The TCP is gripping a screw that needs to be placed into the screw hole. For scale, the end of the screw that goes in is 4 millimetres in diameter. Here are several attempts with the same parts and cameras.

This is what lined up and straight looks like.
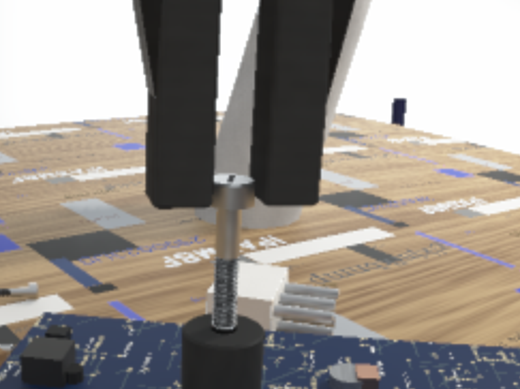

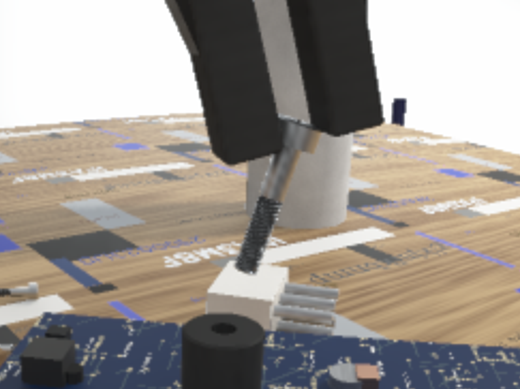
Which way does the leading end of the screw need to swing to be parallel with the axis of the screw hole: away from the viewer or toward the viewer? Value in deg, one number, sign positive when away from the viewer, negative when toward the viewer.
+3.9
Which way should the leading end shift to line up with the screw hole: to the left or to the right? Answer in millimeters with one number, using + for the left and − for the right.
+3
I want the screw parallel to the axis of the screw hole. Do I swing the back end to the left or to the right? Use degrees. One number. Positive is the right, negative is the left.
-15.8
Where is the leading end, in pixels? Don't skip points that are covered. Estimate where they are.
(245, 270)
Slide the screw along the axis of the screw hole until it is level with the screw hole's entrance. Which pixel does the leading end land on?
(241, 335)
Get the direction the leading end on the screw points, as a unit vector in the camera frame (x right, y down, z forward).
[-0.32, 0.90, 0.28]

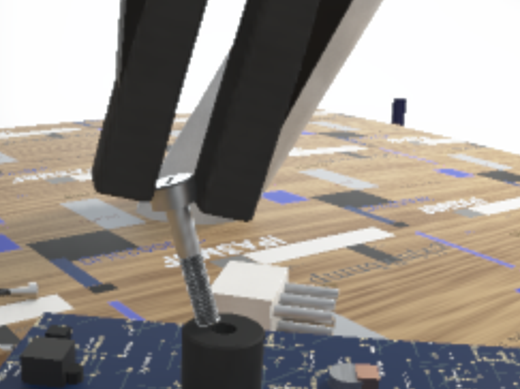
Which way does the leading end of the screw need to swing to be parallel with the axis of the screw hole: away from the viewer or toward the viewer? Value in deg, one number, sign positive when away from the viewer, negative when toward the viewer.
+1.5
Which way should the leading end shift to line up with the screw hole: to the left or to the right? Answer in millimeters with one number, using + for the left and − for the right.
-3
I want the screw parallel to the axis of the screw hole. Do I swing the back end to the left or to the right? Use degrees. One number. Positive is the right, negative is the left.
+16.4
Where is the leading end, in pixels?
(208, 321)
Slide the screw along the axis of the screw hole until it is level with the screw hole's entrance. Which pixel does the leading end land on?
(208, 325)
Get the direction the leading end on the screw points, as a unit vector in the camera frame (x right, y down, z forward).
[0.23, 0.91, 0.34]

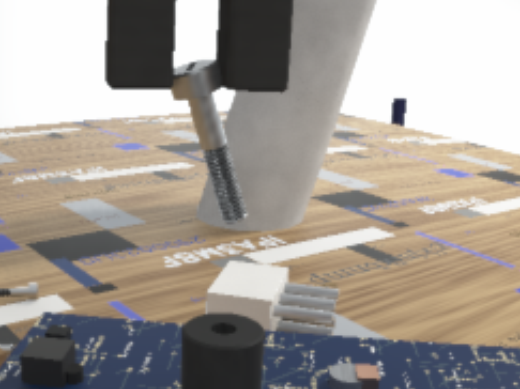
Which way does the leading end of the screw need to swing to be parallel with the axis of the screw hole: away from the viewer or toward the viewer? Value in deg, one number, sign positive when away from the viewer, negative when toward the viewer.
-9.2
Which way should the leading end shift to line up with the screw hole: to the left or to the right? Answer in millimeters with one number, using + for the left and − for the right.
+1
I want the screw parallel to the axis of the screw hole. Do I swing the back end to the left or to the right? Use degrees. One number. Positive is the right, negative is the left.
+17.4
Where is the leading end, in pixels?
(234, 217)
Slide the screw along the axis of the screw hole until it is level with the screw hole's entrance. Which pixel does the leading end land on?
(229, 331)
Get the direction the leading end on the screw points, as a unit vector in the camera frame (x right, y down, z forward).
[0.25, 0.84, 0.49]

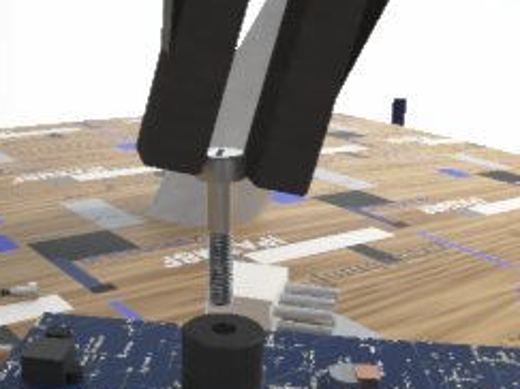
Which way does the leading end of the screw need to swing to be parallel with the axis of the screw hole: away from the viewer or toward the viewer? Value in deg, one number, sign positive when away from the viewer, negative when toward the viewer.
-0.6
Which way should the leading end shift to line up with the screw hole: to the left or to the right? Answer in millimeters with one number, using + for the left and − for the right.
-1
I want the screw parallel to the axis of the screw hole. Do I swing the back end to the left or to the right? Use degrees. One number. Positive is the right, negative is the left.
+2.7
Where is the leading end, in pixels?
(220, 302)
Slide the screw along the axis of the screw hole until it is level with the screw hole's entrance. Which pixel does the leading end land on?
(219, 330)
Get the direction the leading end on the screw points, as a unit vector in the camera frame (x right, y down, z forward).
[-0.01, 0.93, 0.37]

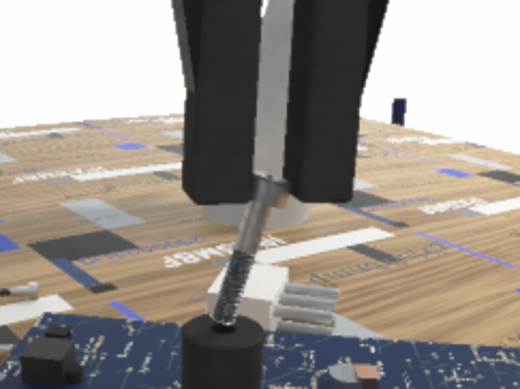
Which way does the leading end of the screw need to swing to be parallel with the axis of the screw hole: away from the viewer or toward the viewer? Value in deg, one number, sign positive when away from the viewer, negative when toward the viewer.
+4.4
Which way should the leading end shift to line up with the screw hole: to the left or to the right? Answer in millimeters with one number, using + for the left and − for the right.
0
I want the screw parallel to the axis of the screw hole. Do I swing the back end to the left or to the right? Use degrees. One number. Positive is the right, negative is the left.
-14.8
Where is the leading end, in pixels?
(221, 319)
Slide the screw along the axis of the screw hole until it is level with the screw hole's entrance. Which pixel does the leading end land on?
(221, 331)
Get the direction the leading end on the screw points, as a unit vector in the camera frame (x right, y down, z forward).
[-0.31, 0.91, 0.27]

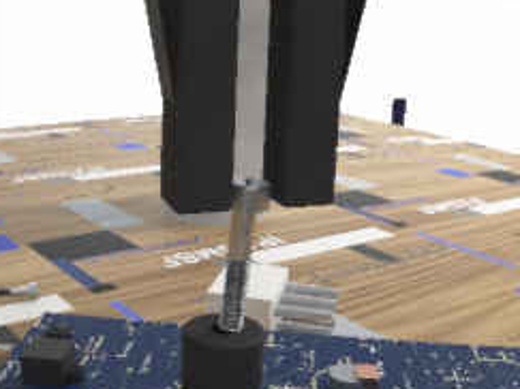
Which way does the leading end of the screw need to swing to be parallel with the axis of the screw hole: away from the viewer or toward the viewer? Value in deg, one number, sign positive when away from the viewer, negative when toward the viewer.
+0.5
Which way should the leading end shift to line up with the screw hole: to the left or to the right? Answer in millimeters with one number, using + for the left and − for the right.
+1
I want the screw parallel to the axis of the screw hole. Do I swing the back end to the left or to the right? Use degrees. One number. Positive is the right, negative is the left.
-3.4
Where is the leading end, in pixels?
(231, 326)
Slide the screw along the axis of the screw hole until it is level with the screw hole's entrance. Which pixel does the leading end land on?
(230, 327)
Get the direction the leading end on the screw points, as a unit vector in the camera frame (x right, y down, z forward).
[-0.11, 0.93, 0.35]

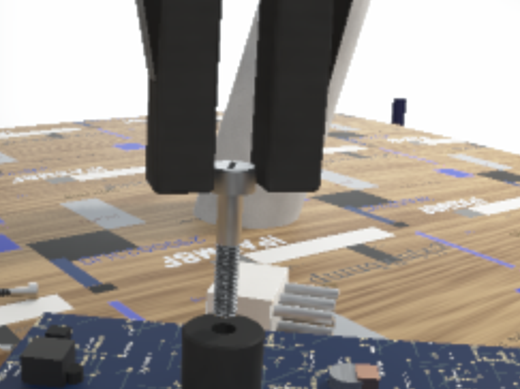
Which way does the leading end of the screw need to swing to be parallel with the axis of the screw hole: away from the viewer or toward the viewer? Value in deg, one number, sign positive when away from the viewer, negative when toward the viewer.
0.0
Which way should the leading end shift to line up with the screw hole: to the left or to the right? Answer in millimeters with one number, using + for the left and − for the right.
0
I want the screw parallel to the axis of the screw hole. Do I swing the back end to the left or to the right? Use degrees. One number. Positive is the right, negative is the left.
0.0
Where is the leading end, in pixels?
(224, 313)
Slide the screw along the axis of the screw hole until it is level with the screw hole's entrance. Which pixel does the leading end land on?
(224, 328)
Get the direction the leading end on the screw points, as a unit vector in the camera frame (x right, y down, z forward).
[-0.05, 0.93, 0.36]
